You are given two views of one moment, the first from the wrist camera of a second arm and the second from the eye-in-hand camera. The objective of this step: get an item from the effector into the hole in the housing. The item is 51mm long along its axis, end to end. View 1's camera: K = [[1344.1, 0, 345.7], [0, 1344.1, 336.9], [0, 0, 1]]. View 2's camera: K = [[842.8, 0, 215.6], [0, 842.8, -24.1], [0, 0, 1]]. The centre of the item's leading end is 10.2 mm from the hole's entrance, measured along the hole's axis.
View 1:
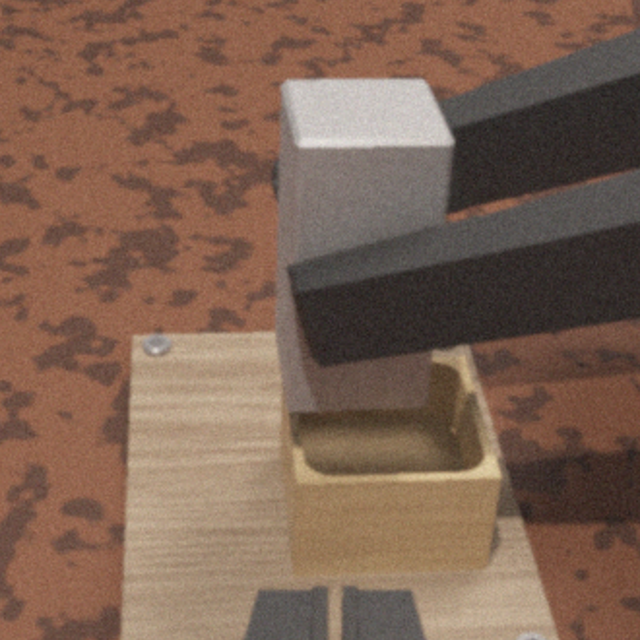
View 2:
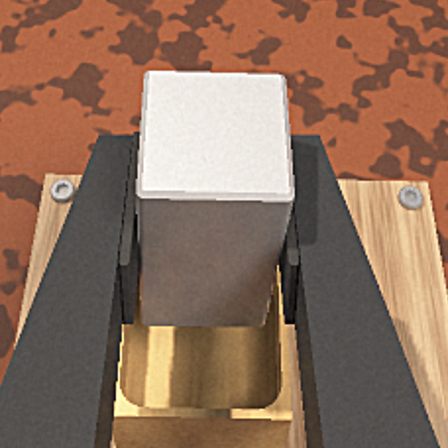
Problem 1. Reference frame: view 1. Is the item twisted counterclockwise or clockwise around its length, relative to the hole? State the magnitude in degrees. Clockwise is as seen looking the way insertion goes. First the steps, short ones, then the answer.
Across its tip, its midline runs from [285, 374] to [411, 370]
Matched to the hole, that would run from [285, 374] to [411, 371]
So it's rolled about 1° counterclockwise
So: Counterclockwise, 1 degree

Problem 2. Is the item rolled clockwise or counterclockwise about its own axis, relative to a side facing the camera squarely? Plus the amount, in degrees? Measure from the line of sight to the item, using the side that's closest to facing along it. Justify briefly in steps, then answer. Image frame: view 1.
Across its tip, its midline runs from [285, 374] to [411, 370]
Square to the camera, that would run from [285, 368] to [412, 376]
So it's rolled about 10° counterclockwise
So: Counterclockwise, 10 degrees

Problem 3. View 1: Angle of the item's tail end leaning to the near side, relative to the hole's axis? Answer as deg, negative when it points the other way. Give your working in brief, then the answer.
If it were straight, the item would be seen about 53° from end-on
It's seen about 56° from end-on
Its tail end leans 56 - 53 = 3° to the far side, so its tip points to the near side
So: -3

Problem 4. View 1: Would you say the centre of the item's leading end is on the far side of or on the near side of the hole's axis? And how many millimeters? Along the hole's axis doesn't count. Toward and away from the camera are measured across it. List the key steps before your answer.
View 1: tip at [348, 372], hole at [386, 416]
View 2: tip at [203, 268], hole at [202, 324]
Let g be the gap along the axis, d the offset away from view 1's camera, and s the offset to the right in view 1
s ≈ -7.5 mm
In view 1 it looks 7.1 mm out along the axis: 0.78 g + 0.62 d + 0.01 s = 7.1
In view 2 it looks 0.4 mm across the axis (right is positive): 0.98 d - 0.21 s = 0.4
Solving: g = 10.2 mm, d = -1.2 mm
So: Near side, 1.2 mm

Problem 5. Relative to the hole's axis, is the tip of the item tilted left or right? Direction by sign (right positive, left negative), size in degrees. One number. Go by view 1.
0
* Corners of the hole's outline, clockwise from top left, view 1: [291, 365], [457, 361], [490, 471], [305, 477]
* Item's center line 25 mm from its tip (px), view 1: [356, 251]
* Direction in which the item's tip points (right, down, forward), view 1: [-0.05, 0.84, 0.54]
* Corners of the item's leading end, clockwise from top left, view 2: [150, 216], [256, 218], [260, 324], [145, 322]
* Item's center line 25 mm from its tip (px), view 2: [208, 208]
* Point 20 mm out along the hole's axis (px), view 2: [201, 283]
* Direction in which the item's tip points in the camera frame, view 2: [-0.05, 0.69, 0.72]
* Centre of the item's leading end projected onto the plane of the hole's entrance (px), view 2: [203, 289]
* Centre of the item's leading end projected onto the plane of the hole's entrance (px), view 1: [345, 416]
